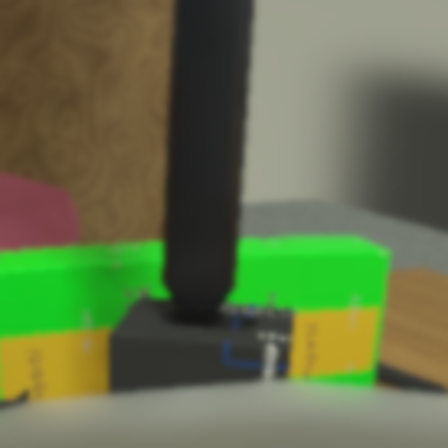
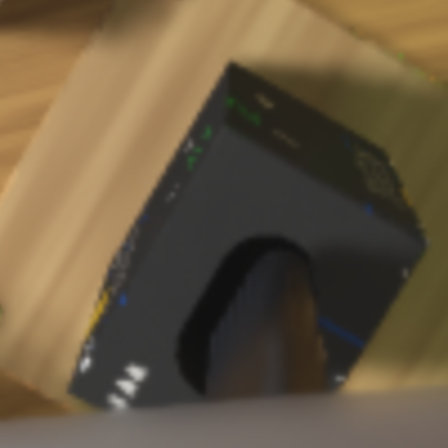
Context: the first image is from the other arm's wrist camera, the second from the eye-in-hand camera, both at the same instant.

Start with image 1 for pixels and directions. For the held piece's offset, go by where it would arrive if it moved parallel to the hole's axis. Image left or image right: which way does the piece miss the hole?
Image left

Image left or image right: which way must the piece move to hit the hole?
Image right
